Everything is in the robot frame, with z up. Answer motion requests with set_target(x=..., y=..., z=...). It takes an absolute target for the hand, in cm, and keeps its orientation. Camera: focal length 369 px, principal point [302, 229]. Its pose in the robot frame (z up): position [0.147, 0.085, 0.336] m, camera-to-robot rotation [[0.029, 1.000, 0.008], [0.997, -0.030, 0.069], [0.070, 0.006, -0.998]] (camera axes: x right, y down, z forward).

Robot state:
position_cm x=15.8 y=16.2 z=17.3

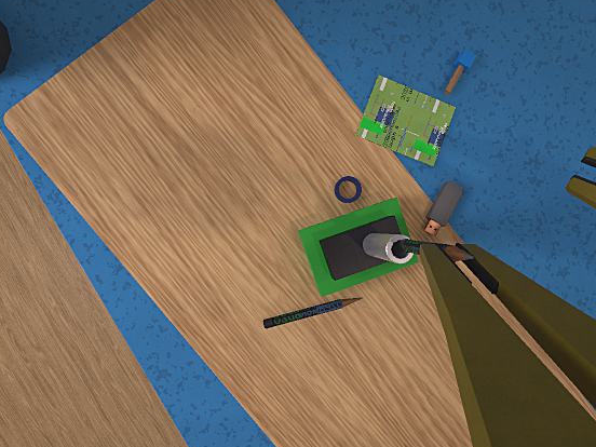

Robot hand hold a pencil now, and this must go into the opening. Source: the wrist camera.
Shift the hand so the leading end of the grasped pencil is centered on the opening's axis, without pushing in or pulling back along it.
set_target(x=16.0, y=15.9, z=17.3)

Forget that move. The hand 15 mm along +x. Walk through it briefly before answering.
Now at x=15.8 y=16.2 z=17.3
Move by x=1.5 y=0.0 z=0.0
x: 15.8 + 1.5 = 17.3
y: 16.2 + 0.0 = 16.2
z: 17.3 + 0.0 = 17.3
Final answer: set_target(x=17.3, y=16.2, z=17.3)
